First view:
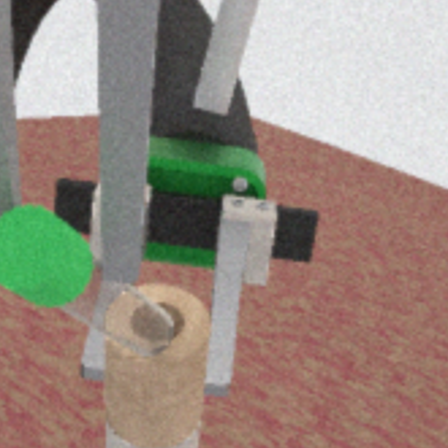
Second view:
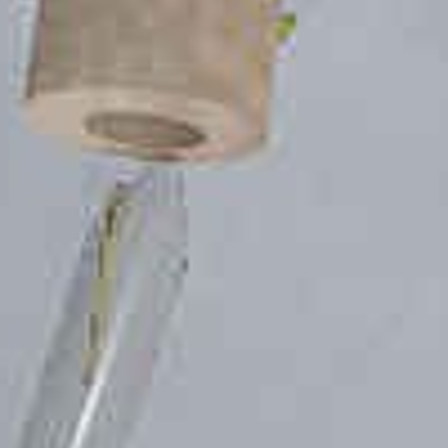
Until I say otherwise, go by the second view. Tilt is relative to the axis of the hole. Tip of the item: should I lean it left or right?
Left.
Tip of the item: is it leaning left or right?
Right.
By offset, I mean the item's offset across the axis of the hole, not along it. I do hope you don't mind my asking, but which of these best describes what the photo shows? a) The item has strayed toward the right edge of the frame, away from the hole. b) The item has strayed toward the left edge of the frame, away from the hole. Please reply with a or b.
a
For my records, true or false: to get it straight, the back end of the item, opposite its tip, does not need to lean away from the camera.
True
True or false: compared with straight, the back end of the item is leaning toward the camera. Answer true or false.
false
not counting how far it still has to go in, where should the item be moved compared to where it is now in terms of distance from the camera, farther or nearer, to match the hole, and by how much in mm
nearer, 5.6 mm
